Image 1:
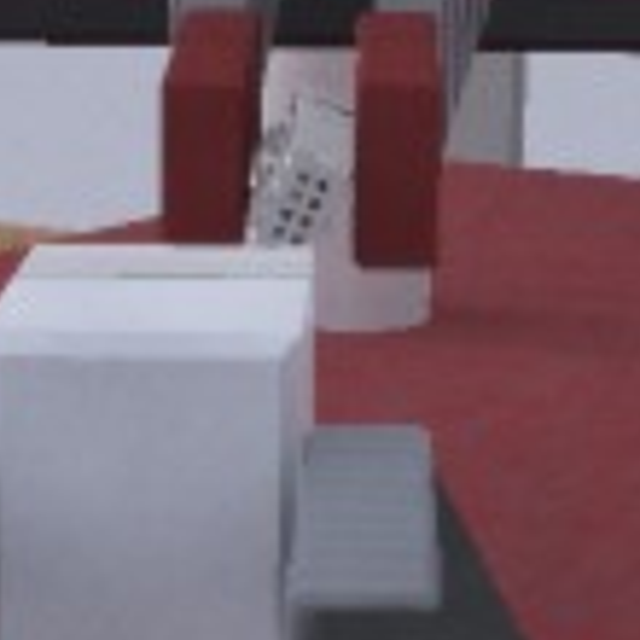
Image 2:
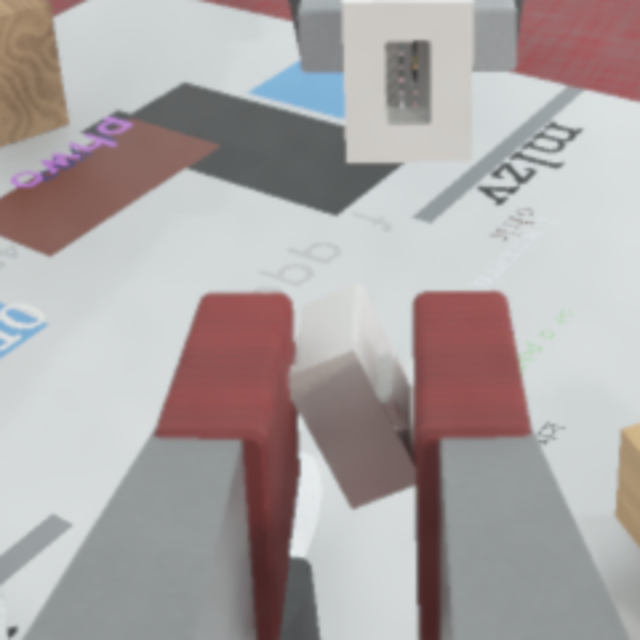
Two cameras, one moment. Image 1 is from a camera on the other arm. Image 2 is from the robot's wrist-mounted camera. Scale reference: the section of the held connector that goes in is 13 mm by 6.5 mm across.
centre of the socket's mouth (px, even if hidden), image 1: (174, 427)
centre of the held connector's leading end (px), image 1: (296, 218)
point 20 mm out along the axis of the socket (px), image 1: (197, 350)
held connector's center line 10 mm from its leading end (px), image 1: (300, 183)
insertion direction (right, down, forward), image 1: [0.00, 0.17, -0.99]
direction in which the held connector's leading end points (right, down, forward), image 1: [0.00, 0.31, -0.95]
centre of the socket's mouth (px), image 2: (408, 83)
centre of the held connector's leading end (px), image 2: (358, 347)
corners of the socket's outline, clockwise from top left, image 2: (384, 40), (431, 40), (431, 125), (385, 125)
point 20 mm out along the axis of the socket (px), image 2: (409, 140)
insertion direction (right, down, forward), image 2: [-0.02, -0.37, 0.93]
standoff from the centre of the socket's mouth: 69.9 mm
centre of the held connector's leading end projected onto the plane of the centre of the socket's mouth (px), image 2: (369, 84)
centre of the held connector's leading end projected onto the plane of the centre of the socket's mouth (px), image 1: (257, 428)

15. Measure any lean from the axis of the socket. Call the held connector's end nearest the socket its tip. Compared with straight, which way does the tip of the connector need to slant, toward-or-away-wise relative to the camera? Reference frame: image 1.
Toward the camera

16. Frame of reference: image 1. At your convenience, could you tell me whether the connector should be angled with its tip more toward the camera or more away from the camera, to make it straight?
Toward

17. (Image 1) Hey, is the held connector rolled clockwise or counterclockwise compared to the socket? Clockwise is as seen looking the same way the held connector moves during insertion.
counterclockwise

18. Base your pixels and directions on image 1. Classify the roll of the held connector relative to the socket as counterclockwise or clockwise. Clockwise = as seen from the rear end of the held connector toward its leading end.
counterclockwise

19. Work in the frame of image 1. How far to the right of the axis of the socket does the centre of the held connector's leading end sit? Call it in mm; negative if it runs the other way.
5.5

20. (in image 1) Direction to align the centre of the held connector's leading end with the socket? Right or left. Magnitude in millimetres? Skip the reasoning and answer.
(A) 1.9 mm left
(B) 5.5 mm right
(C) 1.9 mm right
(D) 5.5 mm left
D

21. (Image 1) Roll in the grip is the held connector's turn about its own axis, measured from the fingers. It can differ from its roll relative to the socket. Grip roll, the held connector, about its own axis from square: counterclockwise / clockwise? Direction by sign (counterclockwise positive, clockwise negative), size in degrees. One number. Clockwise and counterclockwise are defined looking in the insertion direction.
24
